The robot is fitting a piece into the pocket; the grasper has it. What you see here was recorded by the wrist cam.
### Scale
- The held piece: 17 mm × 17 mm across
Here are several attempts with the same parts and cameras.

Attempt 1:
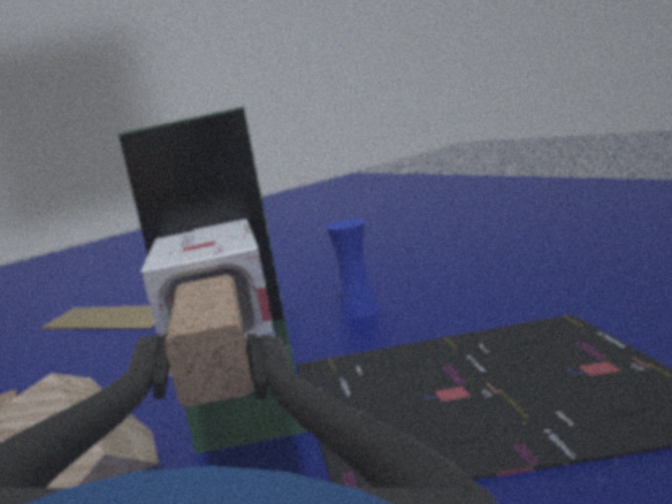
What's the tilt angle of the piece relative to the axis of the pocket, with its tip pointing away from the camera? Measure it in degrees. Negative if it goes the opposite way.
0
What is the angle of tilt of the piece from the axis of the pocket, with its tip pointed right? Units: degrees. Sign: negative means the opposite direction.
0
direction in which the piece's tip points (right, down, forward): [0.00, -0.19, 0.98]

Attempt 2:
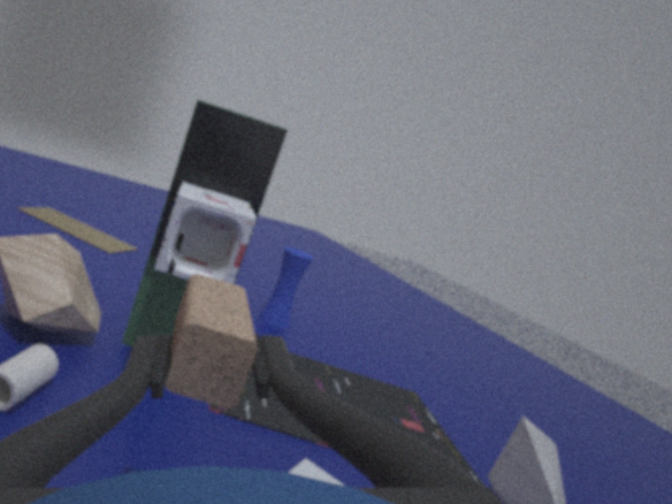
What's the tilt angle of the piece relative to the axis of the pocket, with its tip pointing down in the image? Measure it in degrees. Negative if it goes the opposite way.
0
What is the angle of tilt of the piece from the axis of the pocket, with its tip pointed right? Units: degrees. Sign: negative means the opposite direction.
0
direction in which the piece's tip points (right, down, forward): [0.00, -0.20, 0.98]
